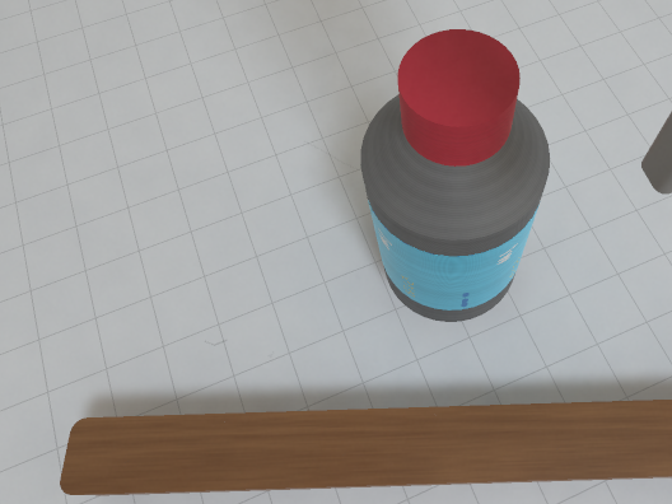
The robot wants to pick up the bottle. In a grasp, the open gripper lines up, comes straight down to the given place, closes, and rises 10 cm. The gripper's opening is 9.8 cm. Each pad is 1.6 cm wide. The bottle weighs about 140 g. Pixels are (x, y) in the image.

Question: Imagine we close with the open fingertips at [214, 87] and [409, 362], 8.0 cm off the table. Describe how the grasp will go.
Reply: The fingers miss it, and close on air.
